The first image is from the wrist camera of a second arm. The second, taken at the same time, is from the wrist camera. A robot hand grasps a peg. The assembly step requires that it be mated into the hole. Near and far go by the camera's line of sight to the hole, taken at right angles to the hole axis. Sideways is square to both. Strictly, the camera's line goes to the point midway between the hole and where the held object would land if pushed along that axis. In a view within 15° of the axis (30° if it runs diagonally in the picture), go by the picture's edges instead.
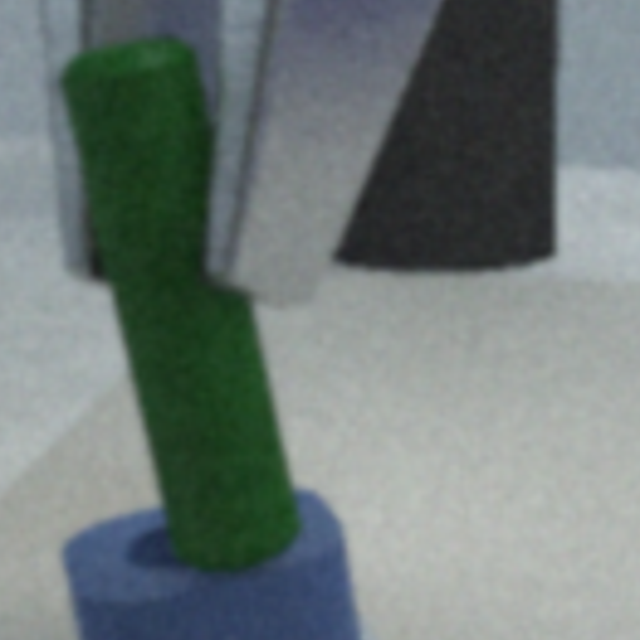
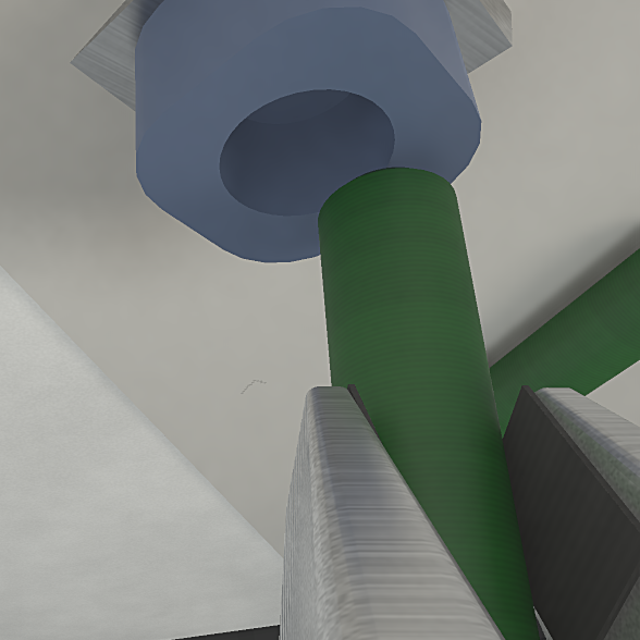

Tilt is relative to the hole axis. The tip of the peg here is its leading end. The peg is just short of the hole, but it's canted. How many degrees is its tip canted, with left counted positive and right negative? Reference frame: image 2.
-3°
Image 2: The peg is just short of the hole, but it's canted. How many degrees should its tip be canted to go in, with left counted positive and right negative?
+3°
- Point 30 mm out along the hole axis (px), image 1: [166, 337]
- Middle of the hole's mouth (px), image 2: [305, 158]
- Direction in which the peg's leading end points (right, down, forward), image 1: [0.17, 0.94, 0.28]
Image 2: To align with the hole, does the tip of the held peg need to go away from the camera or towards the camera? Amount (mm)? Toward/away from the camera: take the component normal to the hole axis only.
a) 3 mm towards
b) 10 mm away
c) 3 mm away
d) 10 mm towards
d
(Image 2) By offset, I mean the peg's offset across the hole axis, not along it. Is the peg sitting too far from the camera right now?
Yes
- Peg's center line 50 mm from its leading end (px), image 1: [158, 198]
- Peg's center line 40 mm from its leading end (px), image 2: [421, 483]
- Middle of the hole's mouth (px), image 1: [203, 539]
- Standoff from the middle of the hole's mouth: 2 mm
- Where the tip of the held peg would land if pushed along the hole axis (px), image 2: [382, 193]
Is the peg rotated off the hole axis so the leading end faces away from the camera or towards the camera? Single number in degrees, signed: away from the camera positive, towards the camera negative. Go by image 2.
-1
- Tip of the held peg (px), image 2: [384, 202]
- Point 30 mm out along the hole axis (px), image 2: [334, 360]
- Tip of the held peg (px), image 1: [241, 552]
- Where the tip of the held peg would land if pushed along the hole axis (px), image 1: [243, 563]
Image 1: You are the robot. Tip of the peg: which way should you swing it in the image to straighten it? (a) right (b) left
b
